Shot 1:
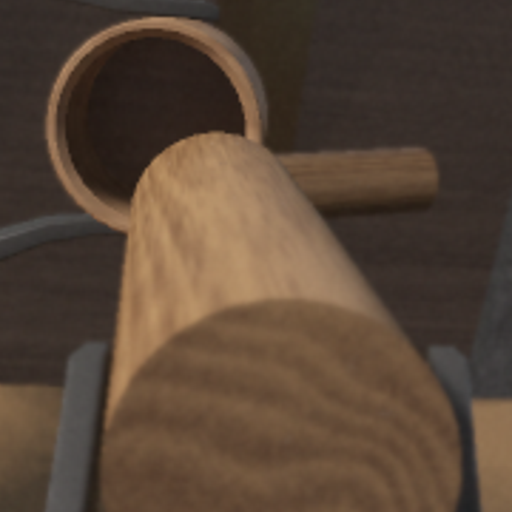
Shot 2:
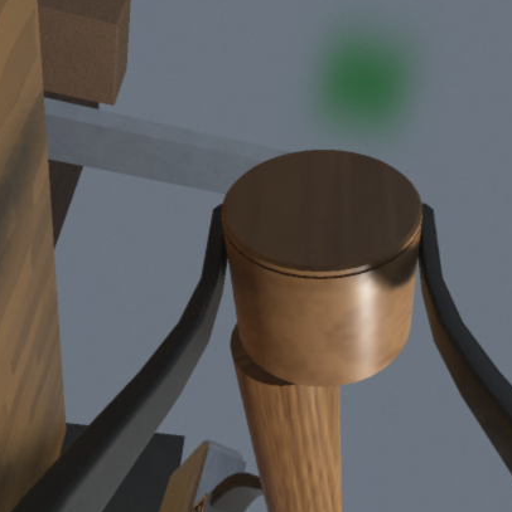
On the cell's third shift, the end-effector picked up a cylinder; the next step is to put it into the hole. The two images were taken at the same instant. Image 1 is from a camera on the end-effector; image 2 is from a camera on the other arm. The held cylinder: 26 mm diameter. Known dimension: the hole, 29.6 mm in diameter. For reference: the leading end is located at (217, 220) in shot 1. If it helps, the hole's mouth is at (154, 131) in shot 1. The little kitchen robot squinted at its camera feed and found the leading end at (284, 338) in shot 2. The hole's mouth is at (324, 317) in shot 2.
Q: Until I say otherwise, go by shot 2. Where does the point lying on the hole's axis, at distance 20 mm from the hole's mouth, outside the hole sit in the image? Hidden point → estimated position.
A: (325, 378)
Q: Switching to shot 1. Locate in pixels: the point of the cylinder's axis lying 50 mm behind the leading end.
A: (234, 285)
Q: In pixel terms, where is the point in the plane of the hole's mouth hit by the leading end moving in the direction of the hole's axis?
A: (224, 200)
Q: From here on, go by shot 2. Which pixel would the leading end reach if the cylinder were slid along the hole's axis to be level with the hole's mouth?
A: (279, 277)
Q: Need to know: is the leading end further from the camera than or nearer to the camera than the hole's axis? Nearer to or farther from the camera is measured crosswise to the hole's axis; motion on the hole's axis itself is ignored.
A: further
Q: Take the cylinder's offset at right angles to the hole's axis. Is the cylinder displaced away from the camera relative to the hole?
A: Yes
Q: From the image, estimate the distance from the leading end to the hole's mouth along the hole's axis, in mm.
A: 20.4 mm
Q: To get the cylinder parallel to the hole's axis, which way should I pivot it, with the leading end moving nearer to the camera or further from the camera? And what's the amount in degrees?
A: further, 6°
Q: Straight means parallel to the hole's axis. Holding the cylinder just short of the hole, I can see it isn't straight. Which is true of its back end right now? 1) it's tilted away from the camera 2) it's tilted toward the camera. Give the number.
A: 1
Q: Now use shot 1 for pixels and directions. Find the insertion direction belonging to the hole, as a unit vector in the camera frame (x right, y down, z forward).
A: [0.01, -0.29, 0.96]
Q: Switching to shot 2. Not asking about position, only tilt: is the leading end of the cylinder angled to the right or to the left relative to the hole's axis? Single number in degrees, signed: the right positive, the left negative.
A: -1
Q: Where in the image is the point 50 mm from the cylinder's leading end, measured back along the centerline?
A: (296, 437)
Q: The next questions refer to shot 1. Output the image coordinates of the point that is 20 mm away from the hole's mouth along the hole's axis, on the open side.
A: (141, 145)
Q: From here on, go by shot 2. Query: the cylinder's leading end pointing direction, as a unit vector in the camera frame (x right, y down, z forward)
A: [-0.01, -0.70, -0.71]
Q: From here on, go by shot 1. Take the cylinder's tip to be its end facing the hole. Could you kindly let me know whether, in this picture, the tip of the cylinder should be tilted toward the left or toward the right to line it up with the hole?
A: The tip should be tilted toward the right.
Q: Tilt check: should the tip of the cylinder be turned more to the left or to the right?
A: right
